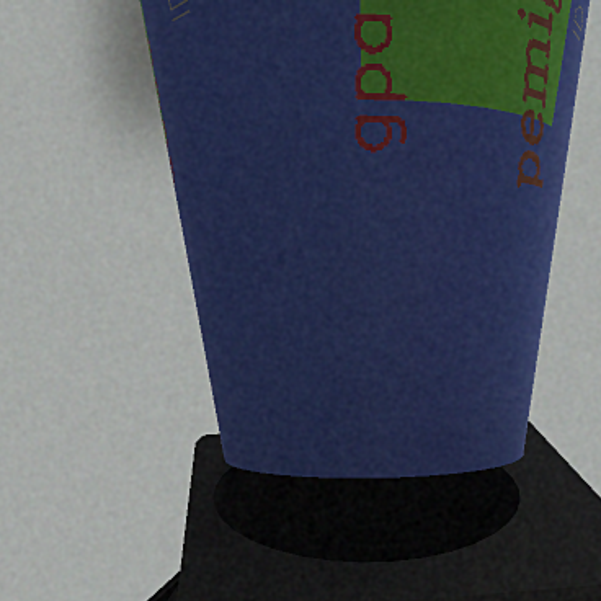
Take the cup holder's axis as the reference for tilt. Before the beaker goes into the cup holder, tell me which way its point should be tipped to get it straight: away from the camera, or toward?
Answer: Away
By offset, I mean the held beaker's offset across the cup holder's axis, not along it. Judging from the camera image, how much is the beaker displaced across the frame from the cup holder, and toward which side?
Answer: 1 mm toward the right
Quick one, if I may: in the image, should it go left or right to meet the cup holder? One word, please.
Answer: left
